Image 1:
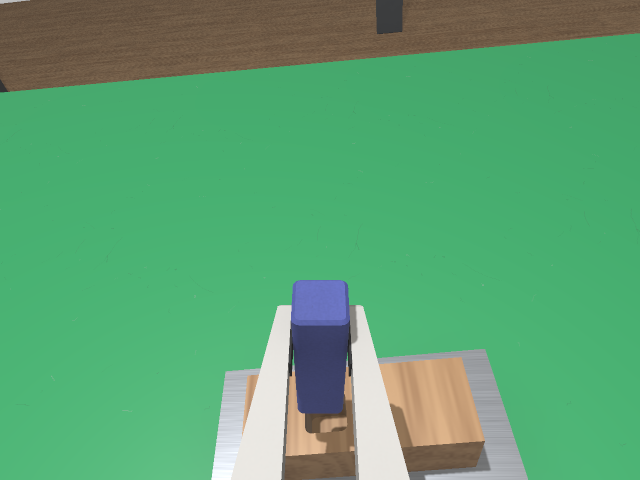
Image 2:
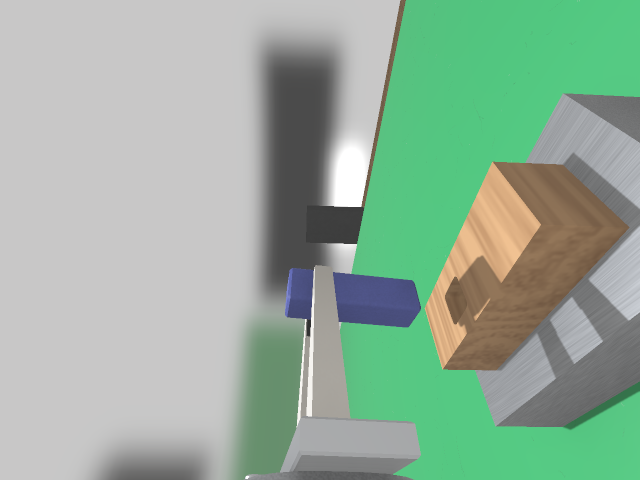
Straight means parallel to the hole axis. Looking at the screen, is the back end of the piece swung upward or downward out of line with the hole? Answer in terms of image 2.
upward
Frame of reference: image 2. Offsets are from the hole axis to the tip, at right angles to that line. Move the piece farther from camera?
Yes
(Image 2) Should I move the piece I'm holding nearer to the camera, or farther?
I should move it farther.
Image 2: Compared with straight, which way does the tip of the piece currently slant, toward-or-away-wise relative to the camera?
Away from the camera
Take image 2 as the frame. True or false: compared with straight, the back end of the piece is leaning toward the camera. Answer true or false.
true
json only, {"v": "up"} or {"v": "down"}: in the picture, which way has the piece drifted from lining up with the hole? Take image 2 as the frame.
{"v": "down"}
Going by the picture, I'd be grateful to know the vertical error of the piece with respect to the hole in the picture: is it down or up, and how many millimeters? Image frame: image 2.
Down, 2.0 mm
